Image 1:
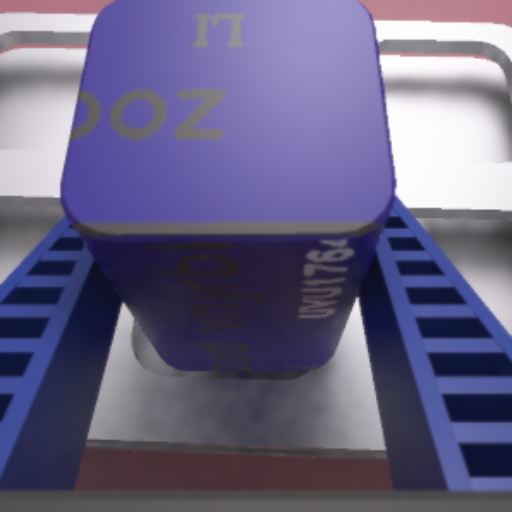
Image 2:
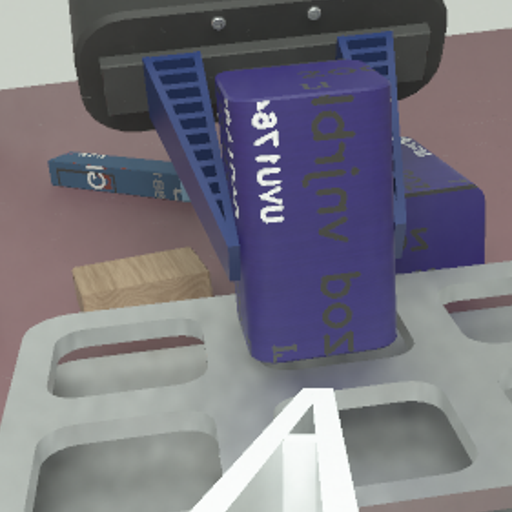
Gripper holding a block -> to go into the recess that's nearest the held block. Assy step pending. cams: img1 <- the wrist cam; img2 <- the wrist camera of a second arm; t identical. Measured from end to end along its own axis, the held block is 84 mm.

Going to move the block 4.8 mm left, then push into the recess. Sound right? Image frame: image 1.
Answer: No. Roll the block 2.0° clockwise, as seen from its rear end. Then make that move, and slide it straight in.
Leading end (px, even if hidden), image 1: (247, 280)
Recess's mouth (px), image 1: (230, 283)
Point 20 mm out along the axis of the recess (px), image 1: (226, 256)
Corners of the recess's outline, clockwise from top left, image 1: (151, 199), (320, 204), (323, 382), (125, 375)
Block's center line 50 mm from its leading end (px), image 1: (239, 196)
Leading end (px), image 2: (314, 326)
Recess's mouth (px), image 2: (328, 330)
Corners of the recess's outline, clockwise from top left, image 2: (246, 309), (385, 292), (421, 353), (262, 373)
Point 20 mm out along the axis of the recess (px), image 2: (325, 275)
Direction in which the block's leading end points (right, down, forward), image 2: [0.06, 0.90, 0.42]
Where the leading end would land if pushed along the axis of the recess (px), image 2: (314, 332)
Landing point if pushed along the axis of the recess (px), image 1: (247, 283)
